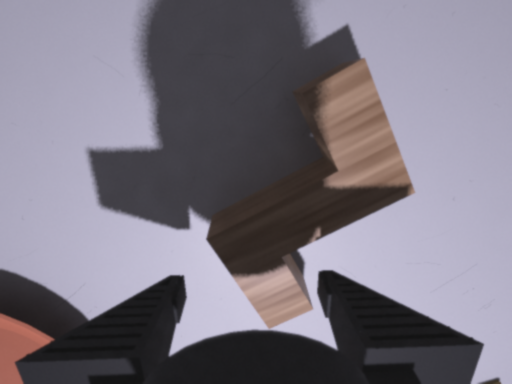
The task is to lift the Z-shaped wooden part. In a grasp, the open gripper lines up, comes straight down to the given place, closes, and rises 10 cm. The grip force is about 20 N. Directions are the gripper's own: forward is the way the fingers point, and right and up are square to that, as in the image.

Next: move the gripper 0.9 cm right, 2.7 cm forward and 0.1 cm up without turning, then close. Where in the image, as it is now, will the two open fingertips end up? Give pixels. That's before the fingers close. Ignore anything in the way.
[212, 253] and [323, 249]

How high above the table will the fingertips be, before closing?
1.1 cm

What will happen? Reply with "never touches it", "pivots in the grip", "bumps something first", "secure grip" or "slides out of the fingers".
secure grip
